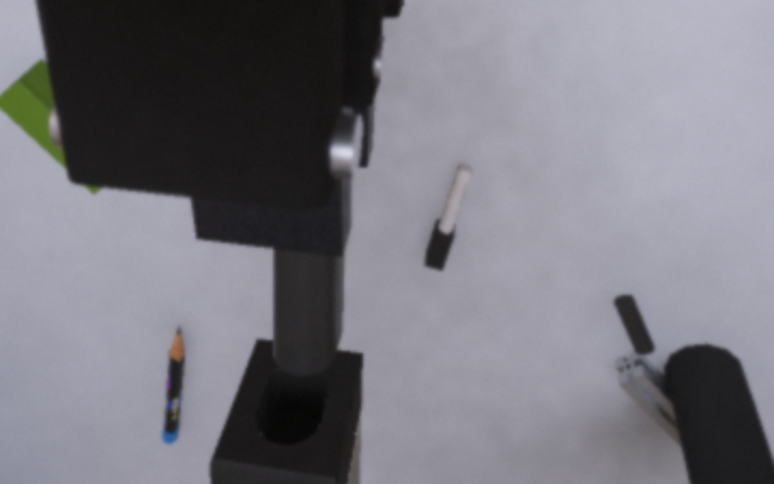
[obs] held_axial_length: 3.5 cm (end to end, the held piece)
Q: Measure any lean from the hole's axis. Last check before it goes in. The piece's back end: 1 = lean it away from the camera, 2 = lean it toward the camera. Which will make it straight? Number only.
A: 2
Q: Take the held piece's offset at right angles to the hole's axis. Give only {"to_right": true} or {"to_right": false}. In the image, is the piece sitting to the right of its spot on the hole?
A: {"to_right": true}
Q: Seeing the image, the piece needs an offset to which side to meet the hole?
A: The left
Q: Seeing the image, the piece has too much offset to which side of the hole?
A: The right
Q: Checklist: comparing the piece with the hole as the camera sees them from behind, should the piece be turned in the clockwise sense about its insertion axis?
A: No
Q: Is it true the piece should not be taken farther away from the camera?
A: Yes
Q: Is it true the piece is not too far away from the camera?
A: No
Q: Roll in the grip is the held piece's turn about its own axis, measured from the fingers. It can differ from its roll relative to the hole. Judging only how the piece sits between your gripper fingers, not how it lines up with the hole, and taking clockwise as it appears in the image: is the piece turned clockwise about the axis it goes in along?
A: Yes
